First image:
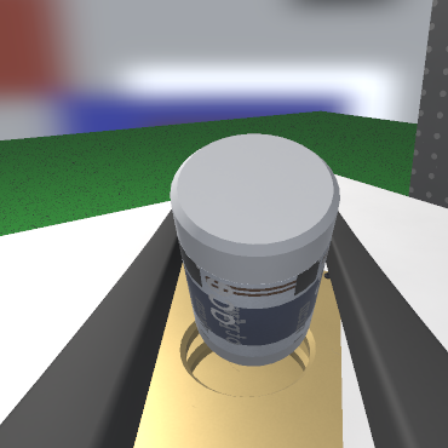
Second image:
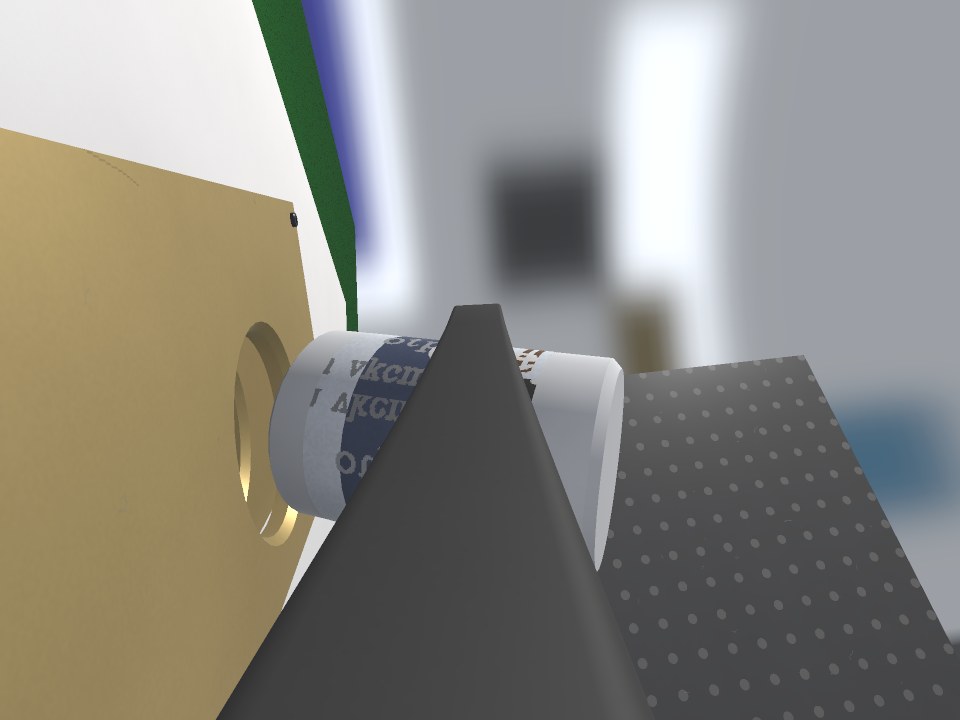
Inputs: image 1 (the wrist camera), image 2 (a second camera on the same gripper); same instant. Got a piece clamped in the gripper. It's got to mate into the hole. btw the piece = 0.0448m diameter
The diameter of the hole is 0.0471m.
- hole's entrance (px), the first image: (248, 341)
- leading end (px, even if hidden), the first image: (253, 308)
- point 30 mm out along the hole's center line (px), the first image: (247, 271)
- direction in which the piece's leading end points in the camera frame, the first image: [-0.01, 0.72, 0.70]
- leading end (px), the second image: (326, 420)
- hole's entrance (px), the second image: (274, 430)
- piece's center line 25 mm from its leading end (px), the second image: (418, 435)
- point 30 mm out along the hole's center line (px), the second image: (404, 416)
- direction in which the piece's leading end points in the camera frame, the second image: [-0.94, -0.10, 0.32]
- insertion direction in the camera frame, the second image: [-0.99, 0.10, -0.10]
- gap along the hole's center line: 0.011 m
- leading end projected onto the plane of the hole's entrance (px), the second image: (281, 425)
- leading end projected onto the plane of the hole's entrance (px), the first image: (253, 331)
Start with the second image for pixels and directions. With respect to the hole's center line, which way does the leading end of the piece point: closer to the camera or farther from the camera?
farther
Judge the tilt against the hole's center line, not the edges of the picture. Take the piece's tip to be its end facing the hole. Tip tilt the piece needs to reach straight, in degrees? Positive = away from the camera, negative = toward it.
-24°
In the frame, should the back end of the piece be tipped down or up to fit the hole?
up
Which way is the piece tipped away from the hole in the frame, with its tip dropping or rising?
rising
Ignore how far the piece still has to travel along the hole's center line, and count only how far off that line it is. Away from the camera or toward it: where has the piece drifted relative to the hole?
Away from it
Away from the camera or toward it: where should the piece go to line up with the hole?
Toward it
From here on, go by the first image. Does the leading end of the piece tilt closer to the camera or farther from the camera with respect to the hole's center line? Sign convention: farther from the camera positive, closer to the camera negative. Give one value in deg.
27
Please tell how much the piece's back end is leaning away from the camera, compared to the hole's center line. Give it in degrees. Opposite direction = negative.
-27
